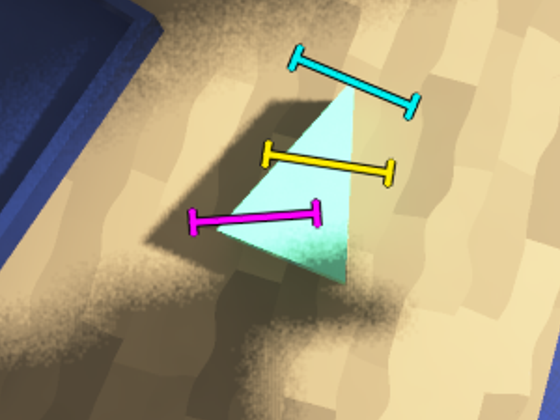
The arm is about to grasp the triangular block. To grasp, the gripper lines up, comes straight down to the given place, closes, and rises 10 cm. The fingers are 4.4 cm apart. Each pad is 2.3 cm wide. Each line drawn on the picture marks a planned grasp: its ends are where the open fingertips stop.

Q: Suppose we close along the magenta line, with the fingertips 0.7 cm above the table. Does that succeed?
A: No
